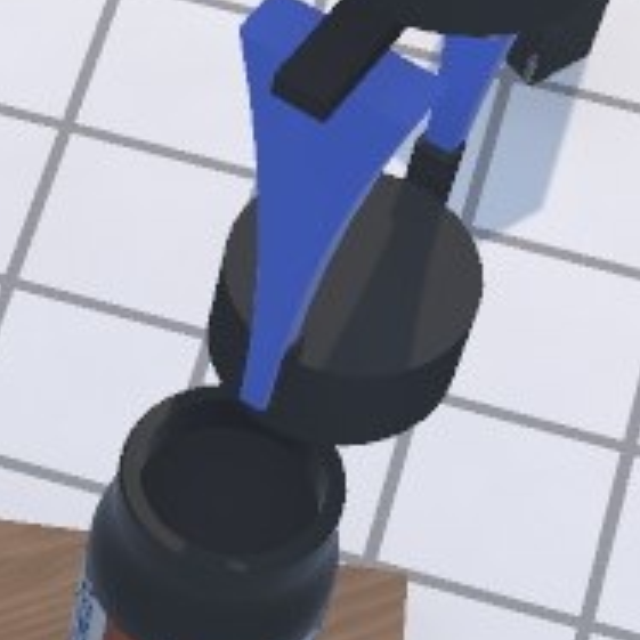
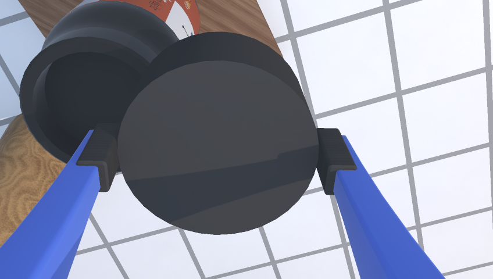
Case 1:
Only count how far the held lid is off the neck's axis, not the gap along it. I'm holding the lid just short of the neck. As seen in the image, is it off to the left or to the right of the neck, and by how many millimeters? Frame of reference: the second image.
To the right, 35 mm
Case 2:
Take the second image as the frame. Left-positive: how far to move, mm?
35 mm
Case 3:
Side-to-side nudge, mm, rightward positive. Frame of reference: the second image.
-35 mm
